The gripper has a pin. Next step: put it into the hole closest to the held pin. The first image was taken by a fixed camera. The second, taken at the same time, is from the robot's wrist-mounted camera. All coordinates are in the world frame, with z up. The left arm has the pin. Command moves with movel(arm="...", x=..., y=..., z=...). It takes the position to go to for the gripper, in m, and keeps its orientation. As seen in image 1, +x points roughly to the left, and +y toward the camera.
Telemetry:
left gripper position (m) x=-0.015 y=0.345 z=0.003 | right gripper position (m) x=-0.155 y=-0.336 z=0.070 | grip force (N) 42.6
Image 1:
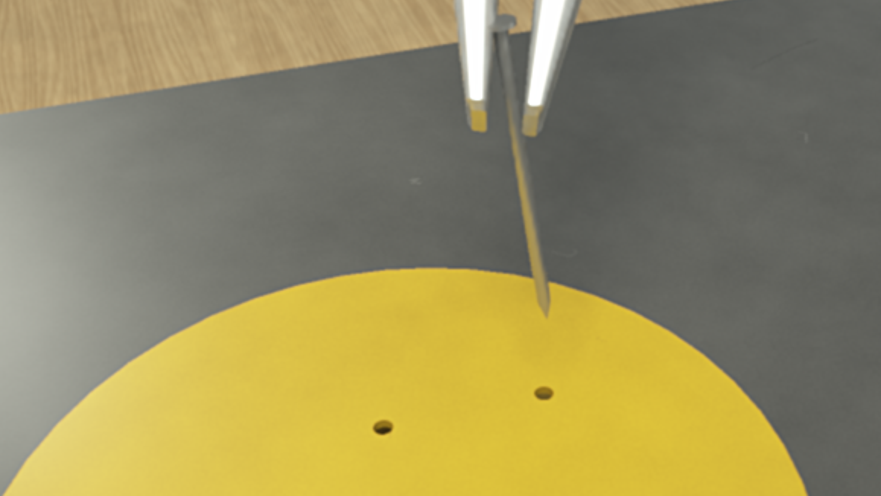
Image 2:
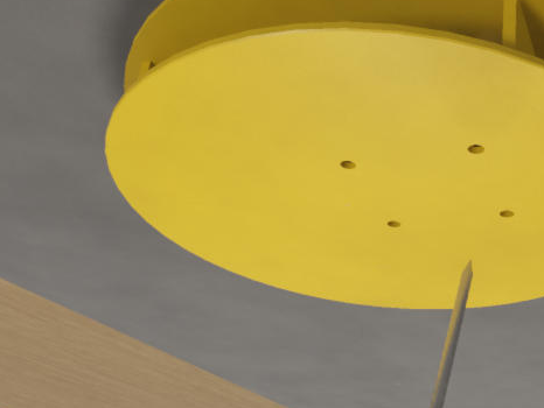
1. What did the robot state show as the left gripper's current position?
x=-0.015 y=0.345 z=0.003
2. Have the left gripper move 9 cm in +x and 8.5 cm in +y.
movel(arm="left", x=0.075, y=0.430, z=0.003)
